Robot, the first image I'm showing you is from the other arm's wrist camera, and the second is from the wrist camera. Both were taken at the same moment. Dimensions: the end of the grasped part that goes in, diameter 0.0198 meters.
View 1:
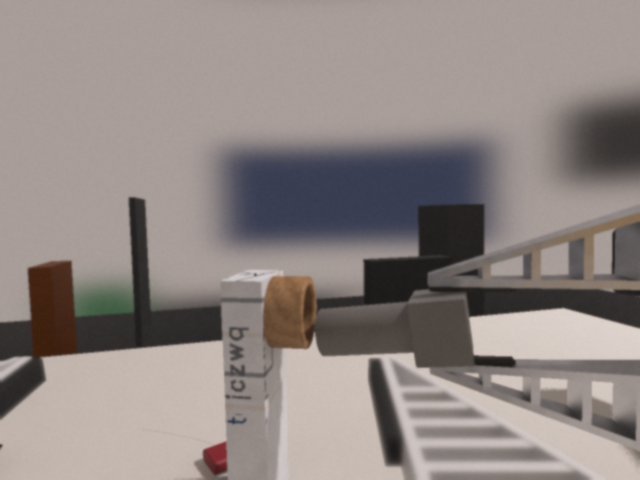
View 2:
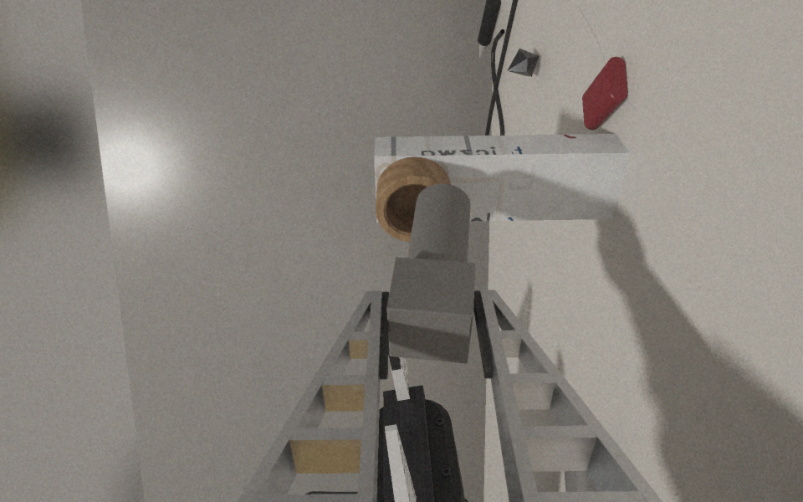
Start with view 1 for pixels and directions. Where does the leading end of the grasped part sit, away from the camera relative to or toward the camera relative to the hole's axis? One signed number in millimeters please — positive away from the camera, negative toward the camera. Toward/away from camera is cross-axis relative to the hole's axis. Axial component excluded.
8.1
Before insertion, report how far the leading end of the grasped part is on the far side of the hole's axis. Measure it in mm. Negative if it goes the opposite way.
8.1
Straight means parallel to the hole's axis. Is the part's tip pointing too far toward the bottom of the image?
Yes
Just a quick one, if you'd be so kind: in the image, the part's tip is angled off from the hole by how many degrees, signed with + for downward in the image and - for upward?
+5°
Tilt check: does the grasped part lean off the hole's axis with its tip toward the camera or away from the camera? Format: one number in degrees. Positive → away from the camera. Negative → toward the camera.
11
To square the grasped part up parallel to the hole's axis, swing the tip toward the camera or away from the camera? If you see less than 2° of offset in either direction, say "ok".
Toward
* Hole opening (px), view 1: (309, 312)
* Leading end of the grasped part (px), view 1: (323, 332)
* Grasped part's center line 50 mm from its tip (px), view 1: (444, 325)
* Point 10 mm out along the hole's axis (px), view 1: (333, 312)
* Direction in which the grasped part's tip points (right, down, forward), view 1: [-0.93, 0.13, 0.34]
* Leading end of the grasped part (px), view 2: (443, 204)
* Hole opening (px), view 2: (415, 211)
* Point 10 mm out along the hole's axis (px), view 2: (415, 226)
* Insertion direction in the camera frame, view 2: [-0.01, -0.60, 0.80]
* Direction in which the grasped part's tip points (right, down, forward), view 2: [0.12, -0.72, 0.69]
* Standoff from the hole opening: 4.6 mm
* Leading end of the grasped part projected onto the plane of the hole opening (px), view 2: (442, 198)
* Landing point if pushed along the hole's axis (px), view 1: (312, 332)
